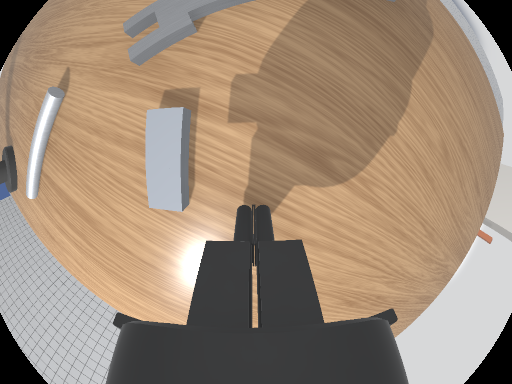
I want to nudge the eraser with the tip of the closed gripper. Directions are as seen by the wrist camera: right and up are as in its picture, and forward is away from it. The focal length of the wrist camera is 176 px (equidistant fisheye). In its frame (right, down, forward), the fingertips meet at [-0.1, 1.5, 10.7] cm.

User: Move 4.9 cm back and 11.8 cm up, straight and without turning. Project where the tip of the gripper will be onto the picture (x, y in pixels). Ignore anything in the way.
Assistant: [253, 6]

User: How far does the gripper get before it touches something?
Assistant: All the way

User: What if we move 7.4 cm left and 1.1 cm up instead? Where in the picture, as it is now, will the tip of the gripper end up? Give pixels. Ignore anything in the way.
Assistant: [148, 197]
